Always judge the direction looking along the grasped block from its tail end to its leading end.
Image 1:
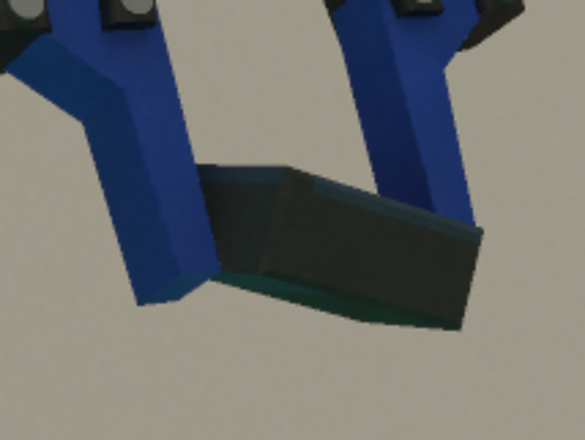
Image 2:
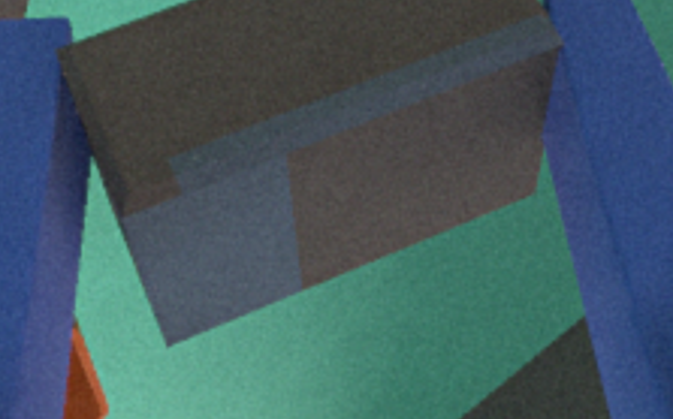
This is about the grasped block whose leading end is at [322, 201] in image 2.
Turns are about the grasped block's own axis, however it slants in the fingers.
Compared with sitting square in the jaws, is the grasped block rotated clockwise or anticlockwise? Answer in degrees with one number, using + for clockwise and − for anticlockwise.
-20
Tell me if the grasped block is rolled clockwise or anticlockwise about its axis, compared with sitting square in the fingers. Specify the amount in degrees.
Anticlockwise, 20 degrees
